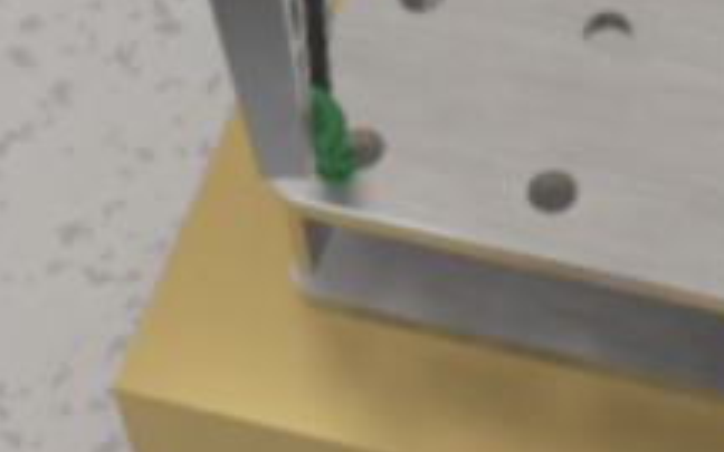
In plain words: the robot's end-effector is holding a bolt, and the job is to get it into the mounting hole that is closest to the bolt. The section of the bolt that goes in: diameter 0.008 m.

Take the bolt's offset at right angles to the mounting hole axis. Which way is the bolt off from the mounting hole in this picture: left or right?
left

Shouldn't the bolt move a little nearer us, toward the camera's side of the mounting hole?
No

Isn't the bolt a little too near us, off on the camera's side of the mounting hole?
Yes

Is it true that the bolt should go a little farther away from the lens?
Yes

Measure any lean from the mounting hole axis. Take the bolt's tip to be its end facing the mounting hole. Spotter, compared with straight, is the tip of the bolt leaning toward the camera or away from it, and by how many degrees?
Away from the camera, 26°

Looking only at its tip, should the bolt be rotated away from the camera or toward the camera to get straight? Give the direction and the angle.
Toward the camera, 26°

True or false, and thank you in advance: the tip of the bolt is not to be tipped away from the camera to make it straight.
True
